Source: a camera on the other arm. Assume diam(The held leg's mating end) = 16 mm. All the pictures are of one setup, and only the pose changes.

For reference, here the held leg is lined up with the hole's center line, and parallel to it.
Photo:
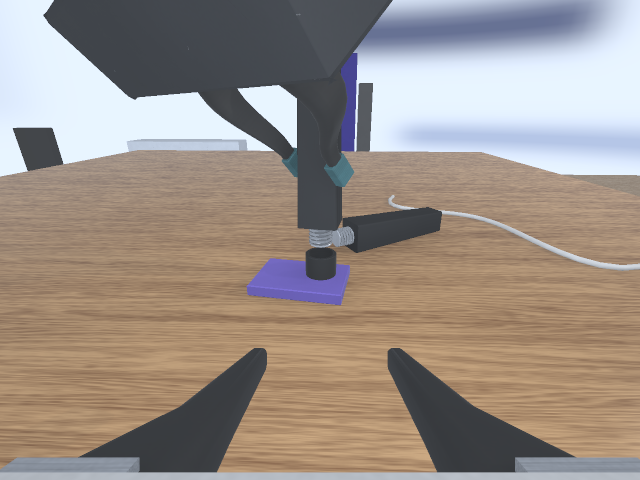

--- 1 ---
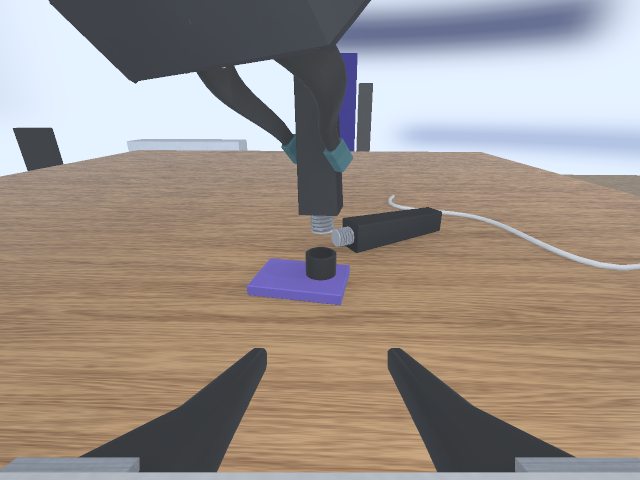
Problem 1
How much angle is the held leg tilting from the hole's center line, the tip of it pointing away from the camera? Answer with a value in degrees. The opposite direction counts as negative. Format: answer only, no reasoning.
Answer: 0

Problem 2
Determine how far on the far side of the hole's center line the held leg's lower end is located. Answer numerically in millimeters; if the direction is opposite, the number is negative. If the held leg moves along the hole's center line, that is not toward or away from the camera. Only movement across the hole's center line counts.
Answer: +4.1
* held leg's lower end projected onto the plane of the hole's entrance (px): (322, 250)
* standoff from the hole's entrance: 14.7 mm

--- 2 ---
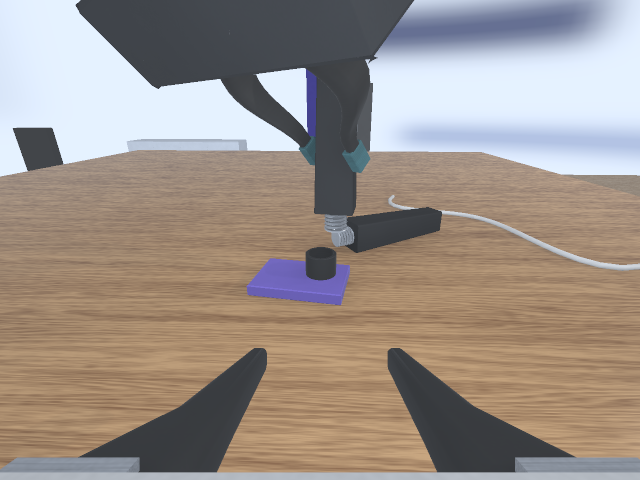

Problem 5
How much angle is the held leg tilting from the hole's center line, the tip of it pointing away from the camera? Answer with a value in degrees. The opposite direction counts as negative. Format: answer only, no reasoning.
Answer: 0

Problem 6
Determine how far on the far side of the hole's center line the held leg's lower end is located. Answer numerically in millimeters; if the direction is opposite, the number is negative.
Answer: +10.3
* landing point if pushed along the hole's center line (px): (335, 246)
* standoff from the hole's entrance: 13.2 mm

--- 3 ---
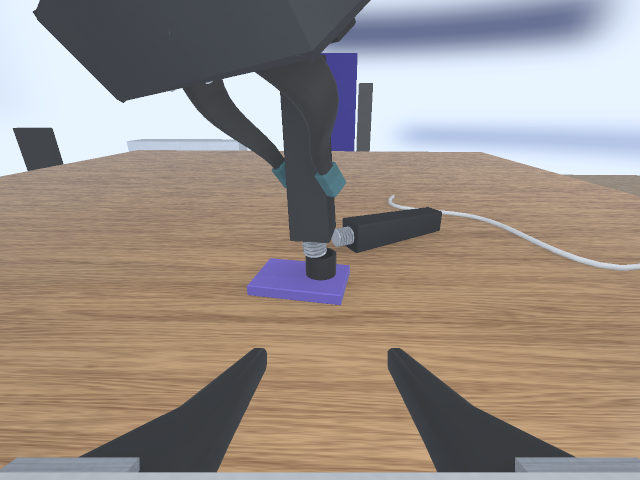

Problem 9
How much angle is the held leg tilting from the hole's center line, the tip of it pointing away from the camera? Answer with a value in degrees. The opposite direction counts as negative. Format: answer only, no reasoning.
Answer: +6

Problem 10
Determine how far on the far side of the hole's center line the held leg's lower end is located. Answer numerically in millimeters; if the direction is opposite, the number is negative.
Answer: -3.9
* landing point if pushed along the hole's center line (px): (315, 255)
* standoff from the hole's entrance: 2.5 mm

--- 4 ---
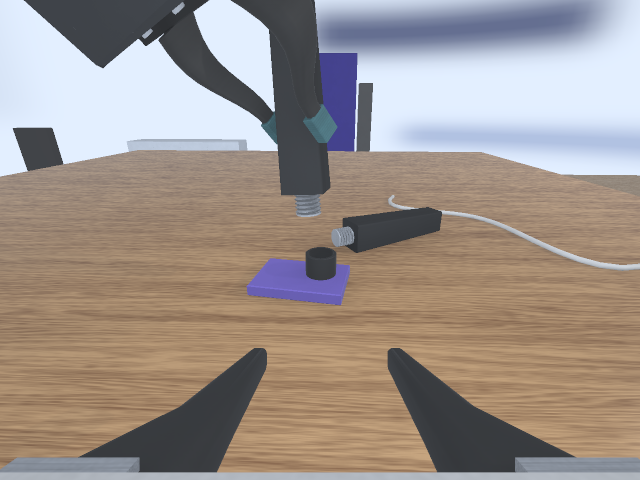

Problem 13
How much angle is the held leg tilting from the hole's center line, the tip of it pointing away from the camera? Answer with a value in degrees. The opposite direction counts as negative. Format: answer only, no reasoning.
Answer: -4

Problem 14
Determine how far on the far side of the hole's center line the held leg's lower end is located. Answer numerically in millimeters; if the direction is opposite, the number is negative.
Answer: -7.5
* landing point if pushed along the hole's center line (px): (309, 257)
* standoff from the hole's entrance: 29.7 mm

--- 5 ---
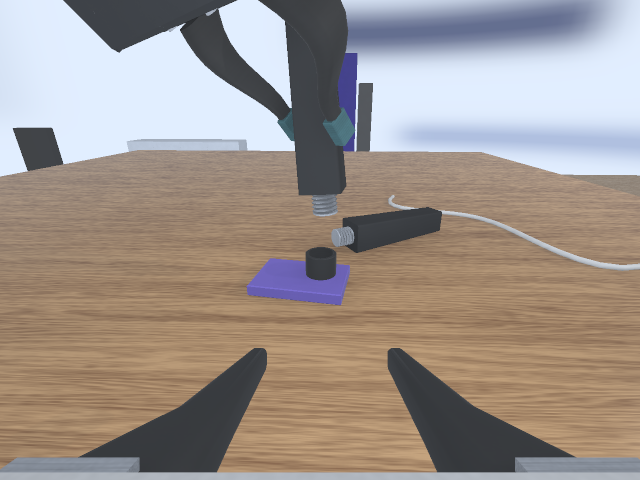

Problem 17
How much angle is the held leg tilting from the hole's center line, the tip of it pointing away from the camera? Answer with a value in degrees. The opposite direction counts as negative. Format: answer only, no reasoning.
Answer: -2

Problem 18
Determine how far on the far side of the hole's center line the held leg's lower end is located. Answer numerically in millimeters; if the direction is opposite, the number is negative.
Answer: -6.1
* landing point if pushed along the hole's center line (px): (325, 256)
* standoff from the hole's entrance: 29.9 mm

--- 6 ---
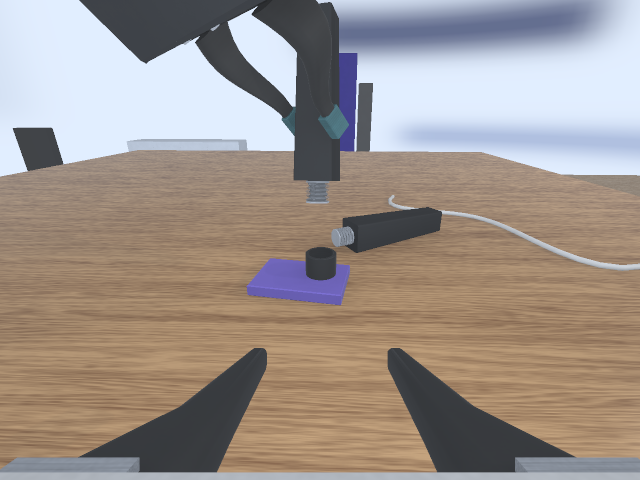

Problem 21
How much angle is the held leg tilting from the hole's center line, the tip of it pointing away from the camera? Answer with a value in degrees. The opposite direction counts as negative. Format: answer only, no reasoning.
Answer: -11

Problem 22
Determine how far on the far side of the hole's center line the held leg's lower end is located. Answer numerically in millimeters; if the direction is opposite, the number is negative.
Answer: +8.4
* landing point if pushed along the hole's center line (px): (317, 247)
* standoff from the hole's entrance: 32.5 mm

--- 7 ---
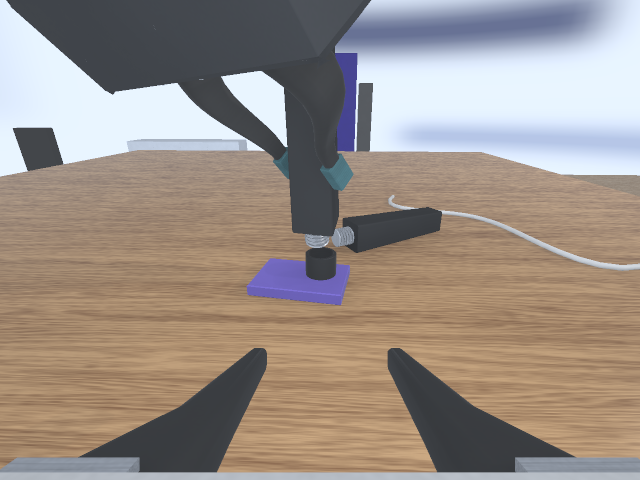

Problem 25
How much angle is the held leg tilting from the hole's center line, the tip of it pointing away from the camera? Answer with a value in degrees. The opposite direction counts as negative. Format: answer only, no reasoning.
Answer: +15

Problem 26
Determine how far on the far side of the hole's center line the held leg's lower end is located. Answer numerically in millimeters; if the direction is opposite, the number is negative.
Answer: -3.7
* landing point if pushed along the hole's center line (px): (317, 255)
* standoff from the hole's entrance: 10.1 mm
